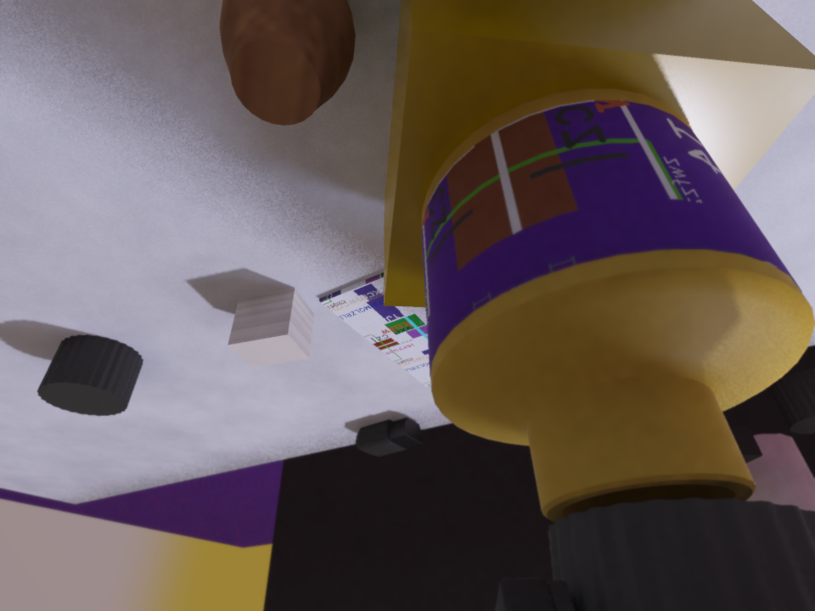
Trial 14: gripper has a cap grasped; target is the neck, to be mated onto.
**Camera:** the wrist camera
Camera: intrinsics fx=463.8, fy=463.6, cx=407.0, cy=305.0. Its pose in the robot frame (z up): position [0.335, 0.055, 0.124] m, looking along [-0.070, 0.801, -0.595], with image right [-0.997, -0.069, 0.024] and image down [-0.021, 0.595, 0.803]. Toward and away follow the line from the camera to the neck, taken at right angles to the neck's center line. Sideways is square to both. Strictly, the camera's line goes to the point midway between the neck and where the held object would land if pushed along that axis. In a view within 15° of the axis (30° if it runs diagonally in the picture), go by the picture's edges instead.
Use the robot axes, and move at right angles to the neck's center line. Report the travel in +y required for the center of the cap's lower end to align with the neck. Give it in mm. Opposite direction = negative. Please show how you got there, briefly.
Move right ≈ -3.1 mm, along [-0.86, -0.51, 0.00]
Move away from the camera ≈ -4.5 mm, along [-0.51, 0.86, 0.00]
y: -3.1 × -0.51 + -4.5 × 0.86 = -2.3 mm
So: -2.3
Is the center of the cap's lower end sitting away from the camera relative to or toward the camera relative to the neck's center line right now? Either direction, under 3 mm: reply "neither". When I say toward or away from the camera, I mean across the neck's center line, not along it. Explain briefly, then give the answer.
Leading end at (674, 532), neck at (643, 507)
Gap along the axis ≈ 3.1 mm
Pushed straight on, it lands at (667, 510)
Its miss has a component of 6.3 px away from the camera
Scale that way ≈ 1.4 px/mm
Offset = 6.3 / 1.4 = 4.5 mm
So: away
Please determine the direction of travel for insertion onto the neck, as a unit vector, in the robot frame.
[0.00, 0.00, -1.00]
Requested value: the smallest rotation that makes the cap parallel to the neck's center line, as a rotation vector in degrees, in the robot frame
[0, -5, 0]
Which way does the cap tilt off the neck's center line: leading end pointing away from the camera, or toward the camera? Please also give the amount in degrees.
3° away
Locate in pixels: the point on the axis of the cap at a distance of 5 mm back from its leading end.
(684, 569)
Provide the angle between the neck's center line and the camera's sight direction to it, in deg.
79
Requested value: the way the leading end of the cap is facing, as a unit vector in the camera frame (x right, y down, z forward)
[0.07, -0.80, 0.60]
